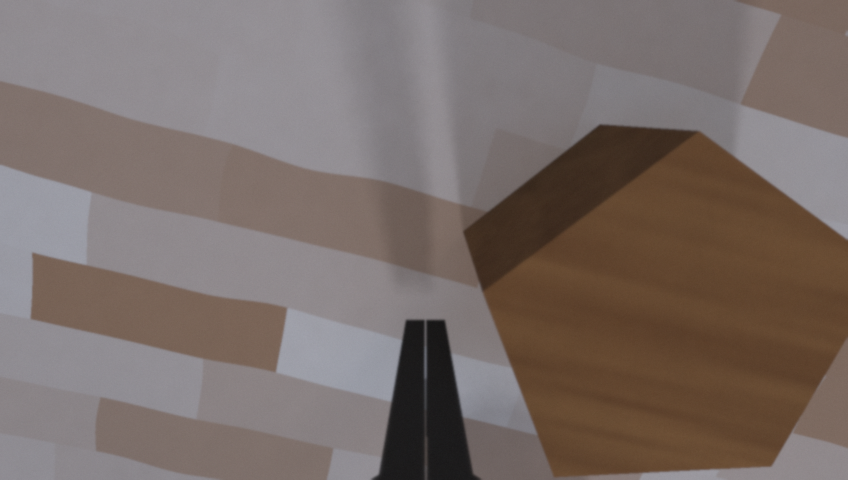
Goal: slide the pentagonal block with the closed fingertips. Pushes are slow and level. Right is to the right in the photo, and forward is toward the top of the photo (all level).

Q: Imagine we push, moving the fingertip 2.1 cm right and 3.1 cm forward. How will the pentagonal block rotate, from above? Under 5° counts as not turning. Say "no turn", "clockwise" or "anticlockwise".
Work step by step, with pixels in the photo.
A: The push goes from [425, 357] to [507, 248].
In the photo, it goes mostly up.
The center of mass is at [626, 294]. Projected to the push's height, it's at [611, 280].
The push's line passes left of the center of mass.
Pushing up, left of the center of mass, turns it clockwise.
Answer: clockwise

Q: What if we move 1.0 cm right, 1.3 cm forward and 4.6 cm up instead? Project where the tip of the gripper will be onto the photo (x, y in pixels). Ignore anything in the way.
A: [483, 436]
